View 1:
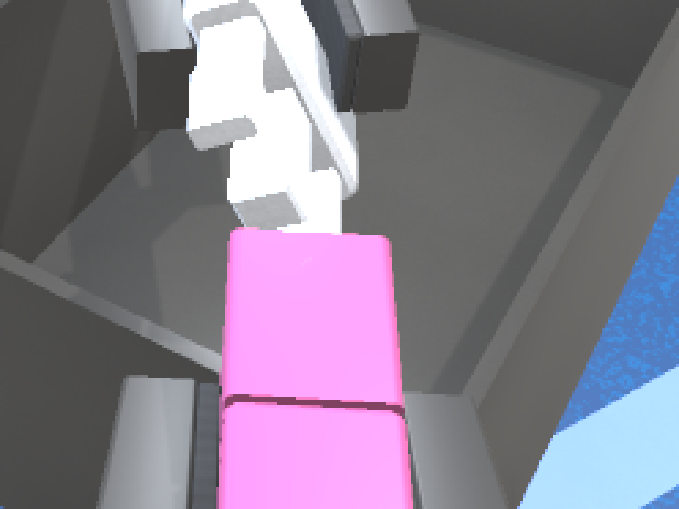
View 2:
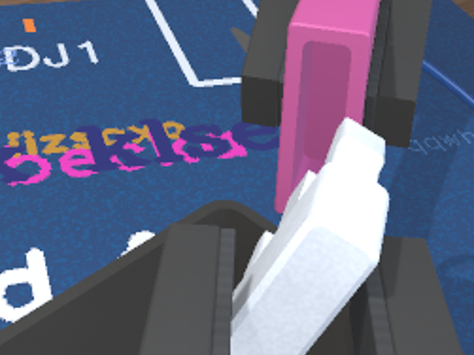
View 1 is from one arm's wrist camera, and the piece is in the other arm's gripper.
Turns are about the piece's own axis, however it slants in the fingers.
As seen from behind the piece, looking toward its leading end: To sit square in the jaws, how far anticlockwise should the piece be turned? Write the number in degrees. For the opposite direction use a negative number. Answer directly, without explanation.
25.1

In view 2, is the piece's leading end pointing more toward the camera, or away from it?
Away

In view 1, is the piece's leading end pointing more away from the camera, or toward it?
Toward
